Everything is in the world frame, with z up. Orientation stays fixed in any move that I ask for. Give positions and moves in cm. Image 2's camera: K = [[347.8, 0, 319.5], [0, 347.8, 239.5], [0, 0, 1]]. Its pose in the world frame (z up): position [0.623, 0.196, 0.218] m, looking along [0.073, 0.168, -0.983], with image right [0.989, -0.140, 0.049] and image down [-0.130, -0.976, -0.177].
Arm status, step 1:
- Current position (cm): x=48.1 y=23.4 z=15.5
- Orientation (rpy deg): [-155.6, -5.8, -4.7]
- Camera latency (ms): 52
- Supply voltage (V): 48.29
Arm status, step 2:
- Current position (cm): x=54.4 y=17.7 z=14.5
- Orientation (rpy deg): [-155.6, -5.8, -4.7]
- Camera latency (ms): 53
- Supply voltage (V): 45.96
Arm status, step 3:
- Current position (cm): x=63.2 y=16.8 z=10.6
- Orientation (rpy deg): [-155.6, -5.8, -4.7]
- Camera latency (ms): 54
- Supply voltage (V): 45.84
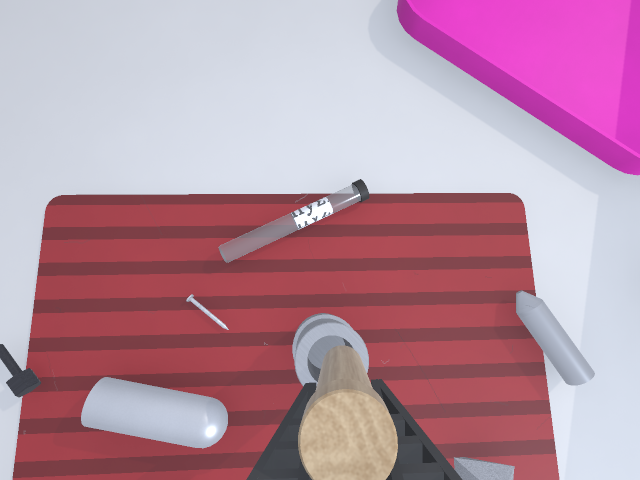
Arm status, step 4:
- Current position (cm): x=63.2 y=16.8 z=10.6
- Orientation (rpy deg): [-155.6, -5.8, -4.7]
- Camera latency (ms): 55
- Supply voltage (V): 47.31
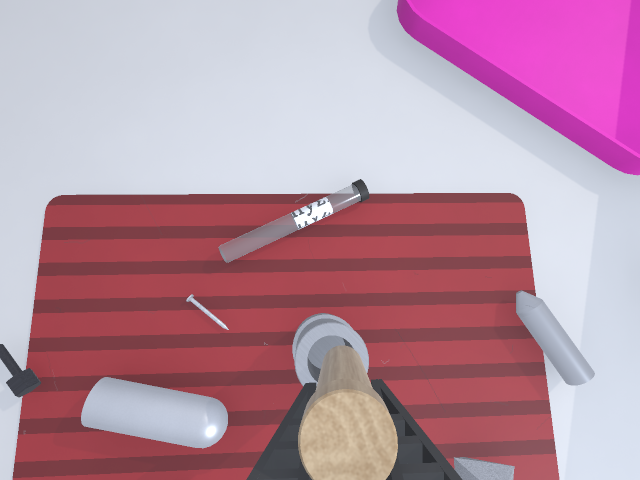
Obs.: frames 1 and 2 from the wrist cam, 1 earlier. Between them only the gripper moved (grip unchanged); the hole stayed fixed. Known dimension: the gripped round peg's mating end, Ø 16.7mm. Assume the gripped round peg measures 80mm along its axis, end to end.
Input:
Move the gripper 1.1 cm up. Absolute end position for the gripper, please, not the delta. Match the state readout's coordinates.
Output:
x=63.2 y=16.8 z=11.7
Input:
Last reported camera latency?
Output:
55 ms
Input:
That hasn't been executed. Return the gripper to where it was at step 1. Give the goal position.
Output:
x=48.1 y=23.4 z=15.5
